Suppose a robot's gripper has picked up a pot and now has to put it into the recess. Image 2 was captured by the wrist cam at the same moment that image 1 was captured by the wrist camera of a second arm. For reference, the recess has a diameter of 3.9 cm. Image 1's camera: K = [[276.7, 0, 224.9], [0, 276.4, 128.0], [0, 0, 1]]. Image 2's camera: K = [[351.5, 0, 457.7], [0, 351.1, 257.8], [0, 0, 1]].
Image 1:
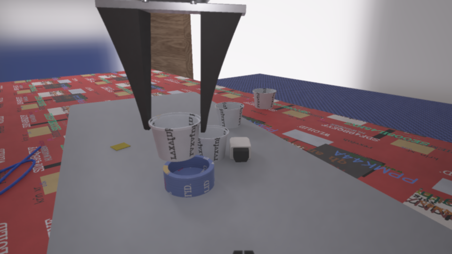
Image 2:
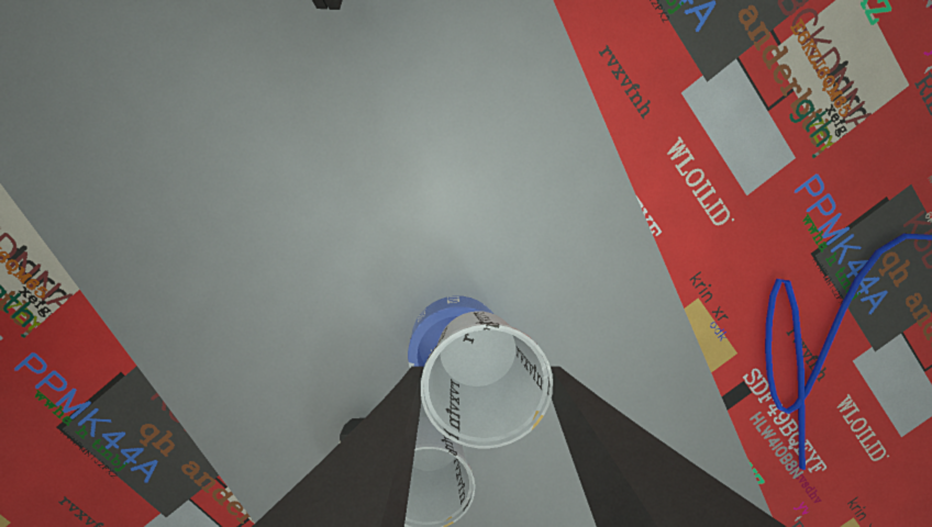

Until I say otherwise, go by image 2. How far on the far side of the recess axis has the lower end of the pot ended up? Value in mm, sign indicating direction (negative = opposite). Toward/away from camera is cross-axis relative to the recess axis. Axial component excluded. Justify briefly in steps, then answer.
Image 2: leading end at (477, 349), recess at (458, 355)
Image 1: leading end at (177, 153), recess at (188, 165)
Let g be the gap along the axis, d the offset away from image 2's camera, and s the offset to the right in image 2
s ≈ 8.8 mm
In image 2 it looks -1.4 mm out along the axis: 0.42 g + 0.91 d - 0.06 s = -1.4
In image 1 it looks 11.4 mm out along the axis: 0.89 g + 0.45 d + 0.01 s = 11.4
Solving: g = 17.2 mm, d = -8.9 mm
=> -8.9

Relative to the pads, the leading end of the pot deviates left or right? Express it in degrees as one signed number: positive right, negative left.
-3

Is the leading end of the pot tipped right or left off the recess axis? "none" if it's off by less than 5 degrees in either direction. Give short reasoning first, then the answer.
Leading end at (477, 349)
30 mm back along its center line: (486, 386)
If it were straight, that would be at (486, 387)
The difference has a component of 0.1 px right
At about 2.98 px/mm, that's 0.1 / 2.98 = 0.0 mm
Its back end leans asin(0.0 / 30) = 0° that way
=> none
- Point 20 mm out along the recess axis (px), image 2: (460, 376)
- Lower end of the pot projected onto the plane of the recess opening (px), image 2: (473, 334)
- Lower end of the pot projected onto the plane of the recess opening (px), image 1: (179, 170)

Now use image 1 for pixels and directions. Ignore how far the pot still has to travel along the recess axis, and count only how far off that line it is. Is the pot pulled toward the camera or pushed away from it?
pulled

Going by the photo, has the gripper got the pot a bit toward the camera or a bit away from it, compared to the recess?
A bit toward the camera, 8.8 mm.
